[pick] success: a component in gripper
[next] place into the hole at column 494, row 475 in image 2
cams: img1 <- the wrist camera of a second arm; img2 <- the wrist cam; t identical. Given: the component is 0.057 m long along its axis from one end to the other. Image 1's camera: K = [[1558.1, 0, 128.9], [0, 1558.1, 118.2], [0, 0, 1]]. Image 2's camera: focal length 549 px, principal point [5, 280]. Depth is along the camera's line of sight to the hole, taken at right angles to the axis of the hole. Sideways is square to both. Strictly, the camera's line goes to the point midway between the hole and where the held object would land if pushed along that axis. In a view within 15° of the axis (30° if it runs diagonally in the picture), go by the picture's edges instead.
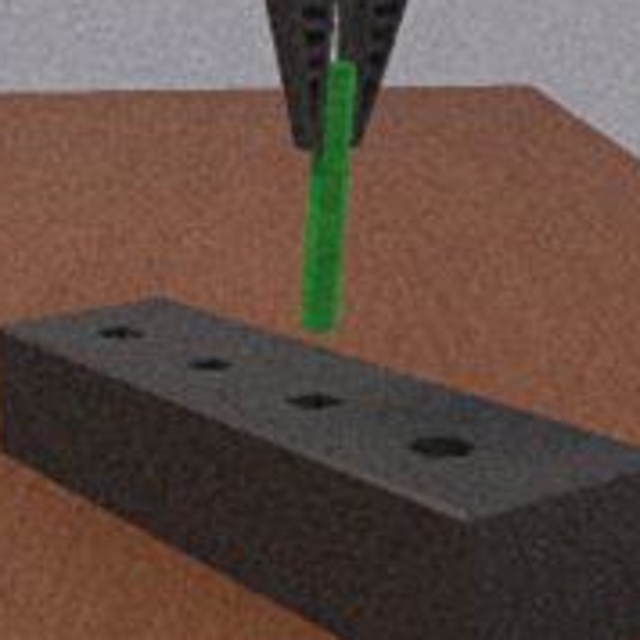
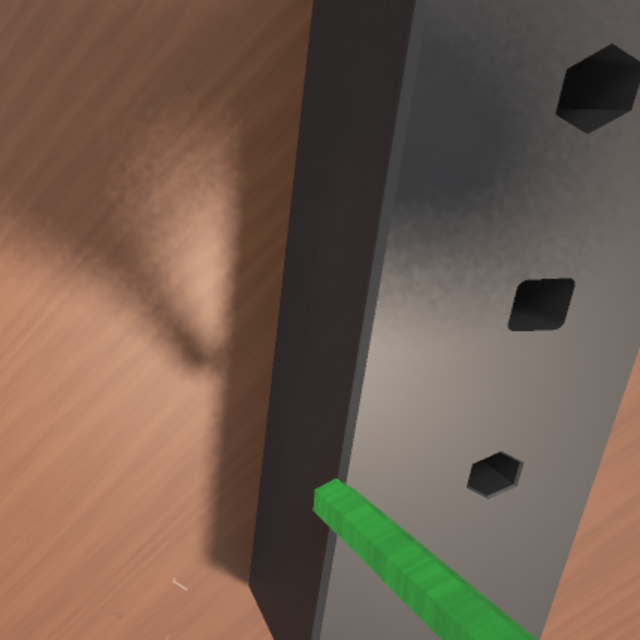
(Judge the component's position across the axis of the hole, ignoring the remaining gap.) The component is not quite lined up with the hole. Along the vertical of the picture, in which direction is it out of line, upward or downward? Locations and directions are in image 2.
Downward
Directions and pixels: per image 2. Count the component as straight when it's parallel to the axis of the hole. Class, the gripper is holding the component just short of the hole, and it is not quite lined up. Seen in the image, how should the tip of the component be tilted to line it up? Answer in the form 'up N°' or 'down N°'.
up 8°
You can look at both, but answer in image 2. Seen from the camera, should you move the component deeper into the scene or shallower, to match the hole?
Deeper
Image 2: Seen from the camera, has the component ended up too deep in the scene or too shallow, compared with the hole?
Too shallow
